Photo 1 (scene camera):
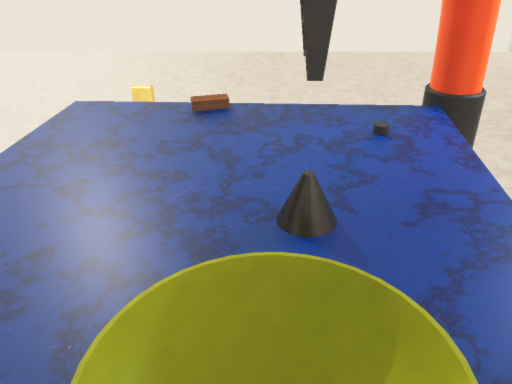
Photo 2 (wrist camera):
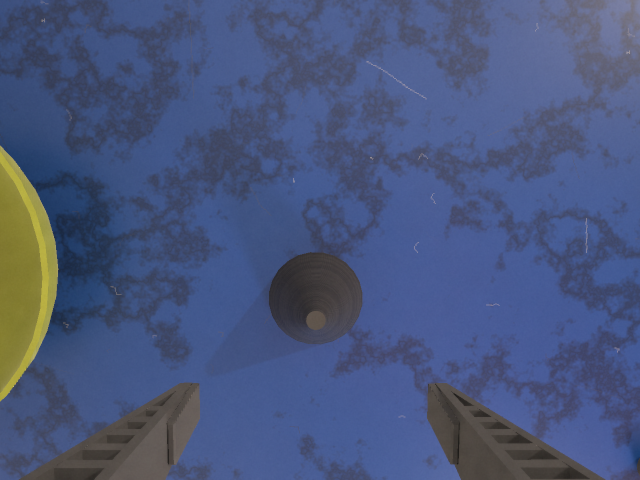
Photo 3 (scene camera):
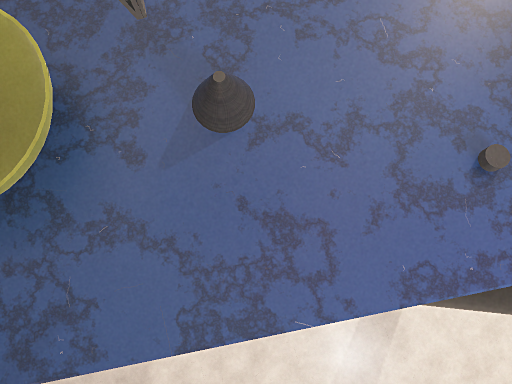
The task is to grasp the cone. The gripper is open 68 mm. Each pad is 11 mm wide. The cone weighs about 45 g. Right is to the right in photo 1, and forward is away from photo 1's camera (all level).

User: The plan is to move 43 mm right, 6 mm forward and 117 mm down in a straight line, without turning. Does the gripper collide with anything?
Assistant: No
